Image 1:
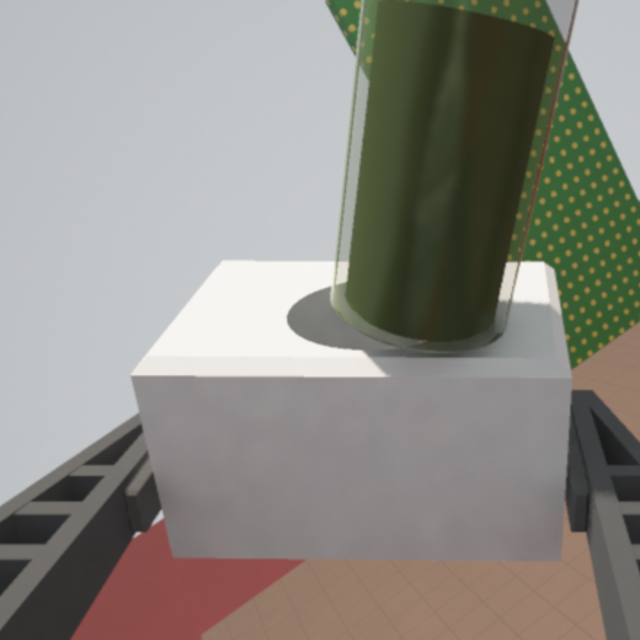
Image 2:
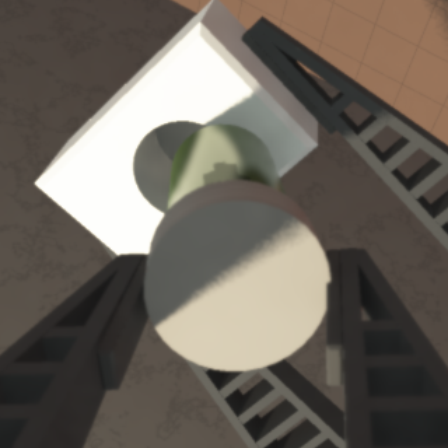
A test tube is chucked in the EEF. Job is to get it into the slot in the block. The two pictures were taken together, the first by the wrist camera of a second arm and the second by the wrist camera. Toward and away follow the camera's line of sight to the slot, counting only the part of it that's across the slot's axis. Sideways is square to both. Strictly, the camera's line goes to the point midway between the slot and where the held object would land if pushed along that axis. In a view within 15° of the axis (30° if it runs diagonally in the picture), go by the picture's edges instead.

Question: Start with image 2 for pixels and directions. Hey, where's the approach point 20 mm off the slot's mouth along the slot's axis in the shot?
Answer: [173, 205]

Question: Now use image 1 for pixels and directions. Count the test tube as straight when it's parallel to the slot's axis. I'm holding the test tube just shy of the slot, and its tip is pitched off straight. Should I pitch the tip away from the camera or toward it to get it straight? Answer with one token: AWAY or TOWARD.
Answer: TOWARD

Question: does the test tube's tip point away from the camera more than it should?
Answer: yes

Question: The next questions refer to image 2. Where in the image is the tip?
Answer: [223, 174]

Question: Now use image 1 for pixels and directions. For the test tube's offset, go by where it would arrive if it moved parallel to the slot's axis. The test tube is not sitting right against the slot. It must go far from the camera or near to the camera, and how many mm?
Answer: Far from the camera, by 7.0 mm.

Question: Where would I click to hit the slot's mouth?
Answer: [375, 311]

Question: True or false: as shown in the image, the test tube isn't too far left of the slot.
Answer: True

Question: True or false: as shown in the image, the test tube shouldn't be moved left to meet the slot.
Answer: False

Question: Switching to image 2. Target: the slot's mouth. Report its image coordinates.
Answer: [186, 171]

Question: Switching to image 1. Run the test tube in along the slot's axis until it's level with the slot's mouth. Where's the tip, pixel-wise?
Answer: [419, 328]

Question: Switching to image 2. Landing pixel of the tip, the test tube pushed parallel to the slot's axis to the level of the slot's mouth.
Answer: [224, 170]

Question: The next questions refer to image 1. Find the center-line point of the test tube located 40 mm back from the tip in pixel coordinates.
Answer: [468, 13]

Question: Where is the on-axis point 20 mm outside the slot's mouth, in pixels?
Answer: [366, 178]

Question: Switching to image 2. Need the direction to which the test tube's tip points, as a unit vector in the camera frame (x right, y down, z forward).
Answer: [-0.16, -0.35, 0.92]

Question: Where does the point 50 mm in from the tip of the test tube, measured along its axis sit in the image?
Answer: [233, 245]

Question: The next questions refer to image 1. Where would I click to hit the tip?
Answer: [419, 314]

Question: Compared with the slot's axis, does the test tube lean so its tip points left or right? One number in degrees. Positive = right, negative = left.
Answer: -10

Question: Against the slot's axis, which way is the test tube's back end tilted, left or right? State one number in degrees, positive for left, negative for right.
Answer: -10
